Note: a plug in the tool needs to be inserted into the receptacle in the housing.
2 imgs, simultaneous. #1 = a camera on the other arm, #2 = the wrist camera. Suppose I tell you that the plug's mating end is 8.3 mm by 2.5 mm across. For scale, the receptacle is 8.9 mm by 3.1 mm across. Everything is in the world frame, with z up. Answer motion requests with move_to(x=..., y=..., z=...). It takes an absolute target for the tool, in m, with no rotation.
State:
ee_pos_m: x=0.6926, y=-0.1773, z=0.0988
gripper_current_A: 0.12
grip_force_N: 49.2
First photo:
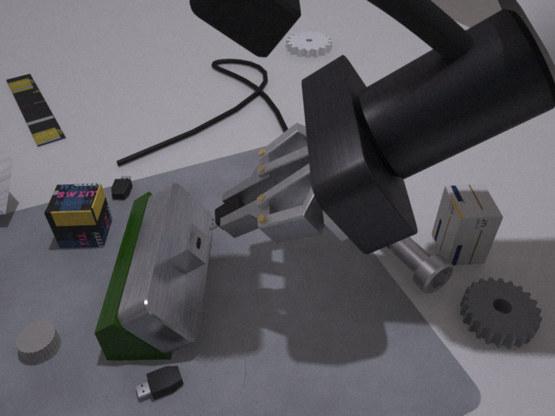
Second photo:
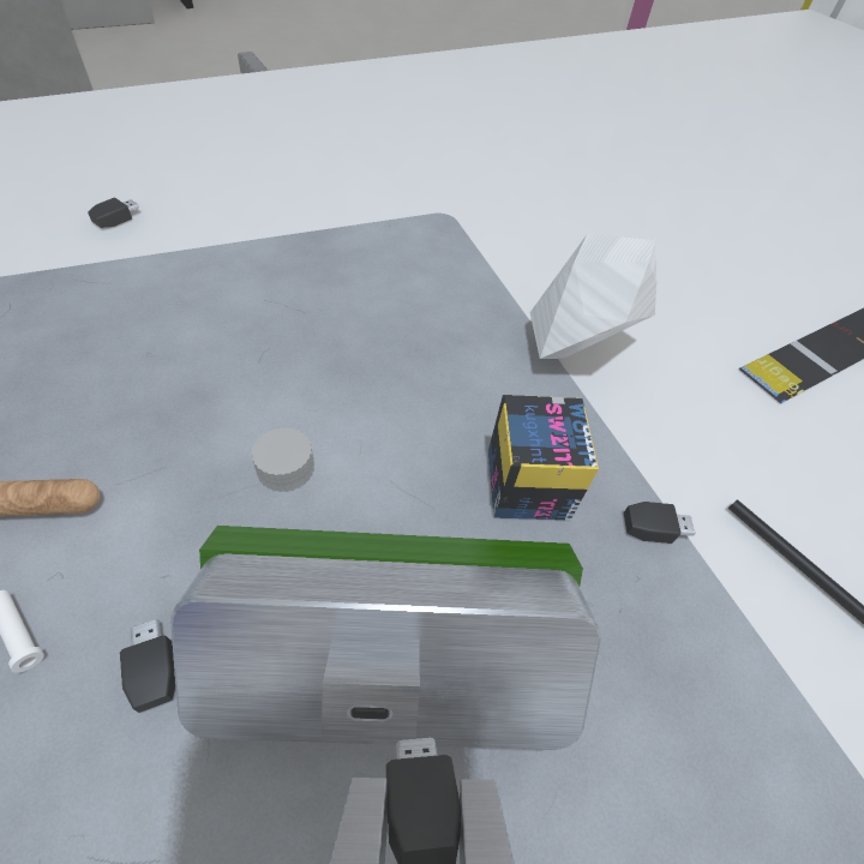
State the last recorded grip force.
49.2 N

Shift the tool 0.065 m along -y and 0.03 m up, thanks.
move_to(x=0.6926, y=-0.2423, z=0.1288)
